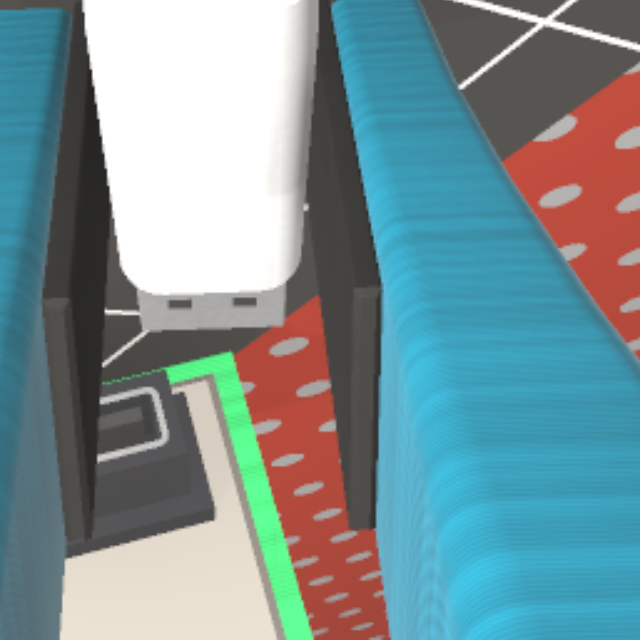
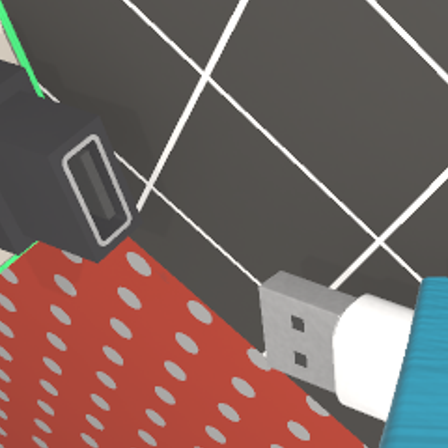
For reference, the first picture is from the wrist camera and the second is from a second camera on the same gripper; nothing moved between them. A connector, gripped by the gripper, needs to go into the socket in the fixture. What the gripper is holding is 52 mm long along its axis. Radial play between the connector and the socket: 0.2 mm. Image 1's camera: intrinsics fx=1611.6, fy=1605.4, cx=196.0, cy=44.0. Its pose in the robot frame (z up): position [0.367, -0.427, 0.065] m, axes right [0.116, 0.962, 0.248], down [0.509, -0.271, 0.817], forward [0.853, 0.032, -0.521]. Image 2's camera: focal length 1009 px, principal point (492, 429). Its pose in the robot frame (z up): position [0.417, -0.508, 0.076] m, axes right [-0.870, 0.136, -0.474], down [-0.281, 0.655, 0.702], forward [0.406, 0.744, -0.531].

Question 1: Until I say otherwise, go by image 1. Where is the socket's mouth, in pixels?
(94, 431)

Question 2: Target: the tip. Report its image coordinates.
(212, 305)

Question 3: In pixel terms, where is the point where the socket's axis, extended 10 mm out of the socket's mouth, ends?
(86, 395)

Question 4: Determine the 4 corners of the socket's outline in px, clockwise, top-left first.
(26, 423), (151, 392), (163, 438), (36, 471)

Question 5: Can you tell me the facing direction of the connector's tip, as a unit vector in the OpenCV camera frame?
[0.02, 0.53, 0.85]

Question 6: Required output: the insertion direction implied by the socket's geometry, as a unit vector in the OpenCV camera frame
[0.02, 0.53, 0.85]

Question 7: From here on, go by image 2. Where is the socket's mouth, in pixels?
(98, 192)

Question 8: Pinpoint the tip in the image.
(272, 318)

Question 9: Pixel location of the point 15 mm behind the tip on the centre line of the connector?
(374, 357)

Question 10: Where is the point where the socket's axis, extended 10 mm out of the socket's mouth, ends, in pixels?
(161, 214)

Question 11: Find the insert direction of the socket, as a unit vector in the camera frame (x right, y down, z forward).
[-0.88, -0.34, 0.33]

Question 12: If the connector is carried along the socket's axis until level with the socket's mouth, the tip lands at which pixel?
(131, 265)

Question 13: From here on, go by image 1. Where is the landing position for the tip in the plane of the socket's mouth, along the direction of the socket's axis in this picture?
(215, 398)

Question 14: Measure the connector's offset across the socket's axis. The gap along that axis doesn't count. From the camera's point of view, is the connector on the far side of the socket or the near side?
The far side

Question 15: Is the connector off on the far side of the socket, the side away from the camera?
Yes

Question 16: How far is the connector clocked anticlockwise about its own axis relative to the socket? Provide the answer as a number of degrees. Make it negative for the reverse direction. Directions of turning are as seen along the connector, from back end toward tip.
-13

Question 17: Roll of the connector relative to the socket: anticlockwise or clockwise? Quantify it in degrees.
clockwise, 13°

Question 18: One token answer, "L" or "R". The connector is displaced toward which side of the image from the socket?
R

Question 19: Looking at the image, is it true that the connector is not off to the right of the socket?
No
